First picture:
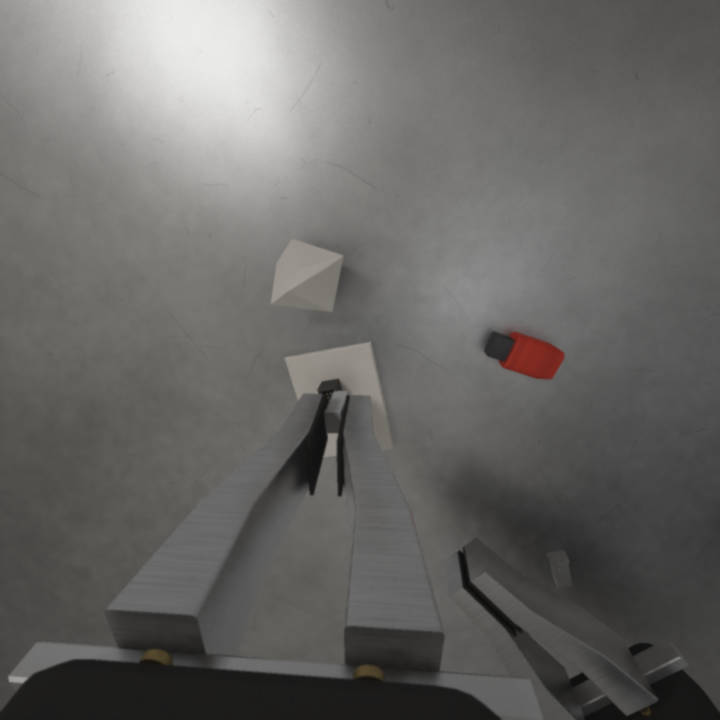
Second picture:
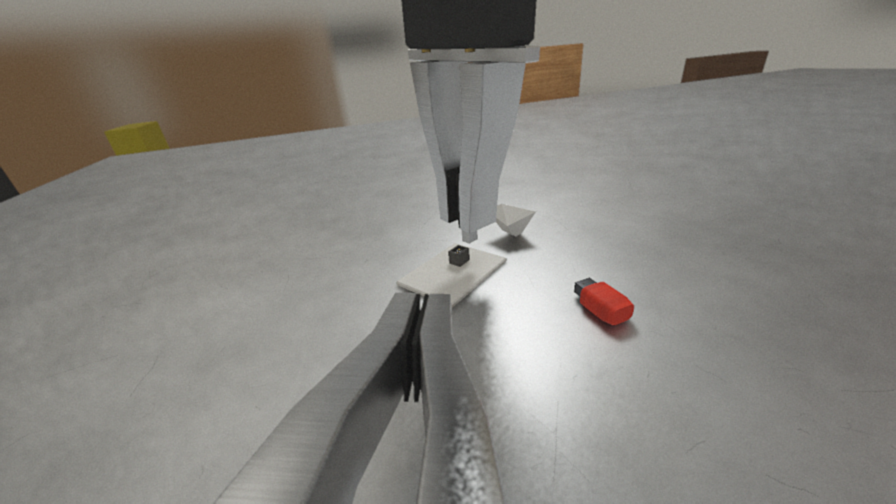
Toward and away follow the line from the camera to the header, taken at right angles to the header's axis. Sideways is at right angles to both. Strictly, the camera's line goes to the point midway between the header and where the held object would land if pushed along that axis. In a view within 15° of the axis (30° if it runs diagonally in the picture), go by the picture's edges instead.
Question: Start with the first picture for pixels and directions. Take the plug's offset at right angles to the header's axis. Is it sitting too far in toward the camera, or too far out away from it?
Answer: Too far in toward the camera
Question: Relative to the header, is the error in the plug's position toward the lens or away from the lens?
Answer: Toward the lens
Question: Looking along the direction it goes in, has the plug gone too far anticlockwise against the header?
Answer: No
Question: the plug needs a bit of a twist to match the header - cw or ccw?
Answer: ccw
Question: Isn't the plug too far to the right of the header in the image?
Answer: Yes
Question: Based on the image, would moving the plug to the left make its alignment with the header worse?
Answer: No
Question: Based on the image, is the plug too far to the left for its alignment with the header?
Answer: No
